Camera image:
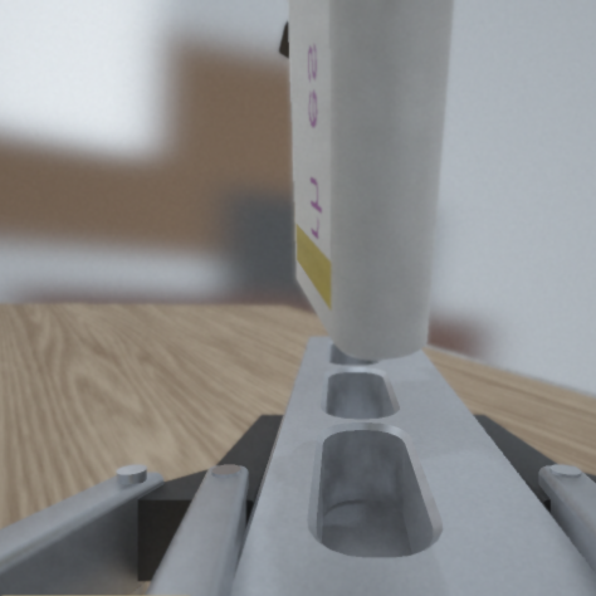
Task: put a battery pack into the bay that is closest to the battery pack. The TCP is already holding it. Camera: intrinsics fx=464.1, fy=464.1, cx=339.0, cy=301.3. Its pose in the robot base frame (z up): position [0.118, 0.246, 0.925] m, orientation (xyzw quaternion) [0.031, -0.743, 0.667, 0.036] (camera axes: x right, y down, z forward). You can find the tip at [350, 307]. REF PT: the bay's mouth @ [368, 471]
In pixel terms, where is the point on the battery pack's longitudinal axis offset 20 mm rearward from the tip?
[352, 180]

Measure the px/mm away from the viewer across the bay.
2.8

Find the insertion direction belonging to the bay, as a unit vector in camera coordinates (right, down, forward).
[0.00, 0.99, 0.12]

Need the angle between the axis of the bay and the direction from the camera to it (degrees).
63°

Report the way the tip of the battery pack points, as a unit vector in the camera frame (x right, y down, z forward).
[0.00, 0.93, 0.36]

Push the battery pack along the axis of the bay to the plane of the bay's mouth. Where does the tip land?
[350, 473]

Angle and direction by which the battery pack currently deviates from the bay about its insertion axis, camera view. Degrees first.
15° counterclockwise

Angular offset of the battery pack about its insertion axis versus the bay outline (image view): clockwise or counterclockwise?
counterclockwise

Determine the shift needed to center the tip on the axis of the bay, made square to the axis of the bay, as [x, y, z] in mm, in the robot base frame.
[-3.0, -0.5, 0.3]

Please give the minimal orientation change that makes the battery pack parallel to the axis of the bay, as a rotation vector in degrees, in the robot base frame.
[14, 0, -1]

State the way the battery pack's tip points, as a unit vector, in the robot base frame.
[-0.09, -0.26, -0.96]

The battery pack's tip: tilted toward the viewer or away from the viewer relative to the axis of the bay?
Away

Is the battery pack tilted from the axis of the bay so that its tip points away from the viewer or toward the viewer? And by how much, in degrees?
Away, 14°

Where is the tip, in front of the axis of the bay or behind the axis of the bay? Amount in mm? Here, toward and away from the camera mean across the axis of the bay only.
In front, 1 mm

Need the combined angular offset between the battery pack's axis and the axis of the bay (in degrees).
14°
